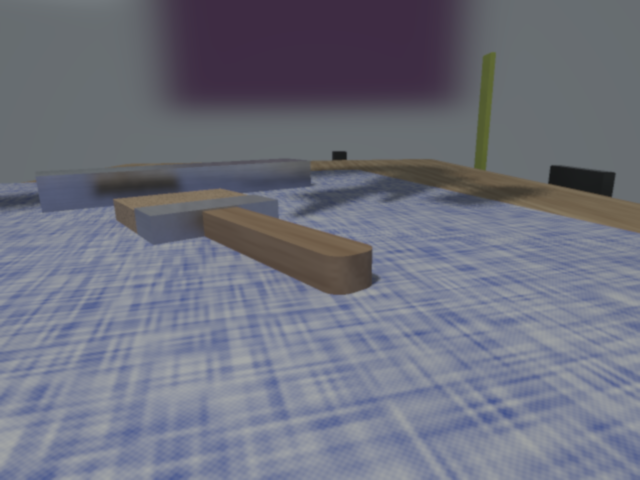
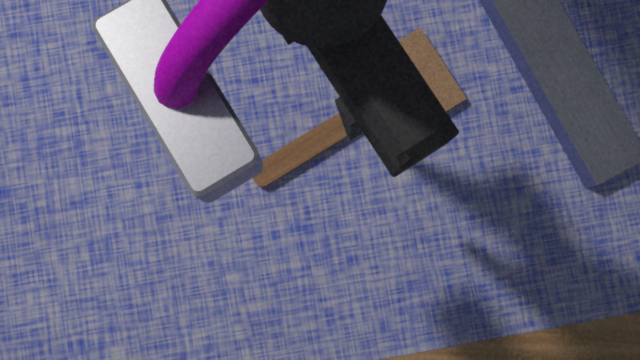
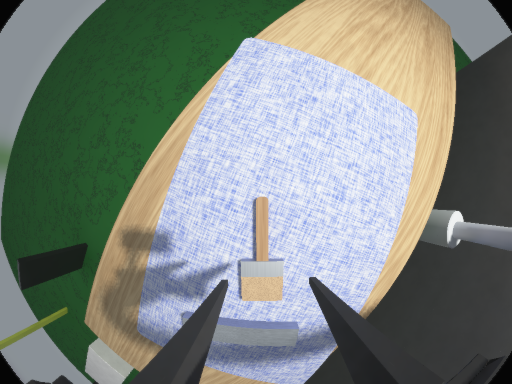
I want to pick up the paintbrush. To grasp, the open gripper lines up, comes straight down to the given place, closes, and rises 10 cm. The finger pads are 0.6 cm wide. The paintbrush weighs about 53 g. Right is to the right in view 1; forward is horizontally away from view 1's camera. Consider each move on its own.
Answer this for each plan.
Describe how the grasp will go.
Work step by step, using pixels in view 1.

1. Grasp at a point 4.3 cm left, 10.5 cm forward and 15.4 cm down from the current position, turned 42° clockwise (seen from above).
Open fingertips: [168, 198] and [255, 198]
Their height above the table: 0.6 cm
Way in: clear.
The fingers overlap it by 0.6 cm from their tips.
They only catch its edge, so the first finger pushes it aside.
Answer: A finger catches its edge, and pushes it aside.

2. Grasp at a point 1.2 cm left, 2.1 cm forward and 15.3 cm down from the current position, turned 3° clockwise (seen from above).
Open fingertips: [167, 233] and [286, 216]
Their height above the table: 0.6 cm
Way in: clear.
The fingers overlap it by 0.6 cm from their tips.
Width at the pads: 1.7 cm
Once gripped, the pads press on it head-on.
Weight: about 53 g
Center of mass: [214, 218], 1.8 cm horizontally from the middle of where it's gripped
The pads can hold that.
Answer: It's held firmly, and lifts cleanly.

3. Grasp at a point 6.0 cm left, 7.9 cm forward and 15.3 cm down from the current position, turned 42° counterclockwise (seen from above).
Open fingertips: [144, 212] and [194, 196]
Their height above the table: 0.7 cm
Way in: a finger hits the paintbrush at [147, 203].
Answer: A finger hits the paintbrush on the way in.

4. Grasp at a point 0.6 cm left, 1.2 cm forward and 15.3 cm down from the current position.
Open fingertips: [176, 238] and [295, 218]
Their height above the table: 0.7 cm
Way in: clear.
The fingers overlap it by 0.5 cm from their tips.
Width at the pads: 1.7 cm
Once gripped, the pads press on it head-on.
Weight: about 53 g
Center of mass: [214, 218], 3.0 cm horizontally from the middle of where it's gripped
The pads can hold that.
Answer: It's held firmly, and lifts cleanly.

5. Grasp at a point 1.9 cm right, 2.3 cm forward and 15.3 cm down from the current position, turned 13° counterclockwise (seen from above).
Open fingertips: [253, 234] and [336, 212]
Their height above the table: 0.7 cm
Way in: a finger hits the paintbrush at [256, 223].
Answer: A finger hits the paintbrush on the way in.
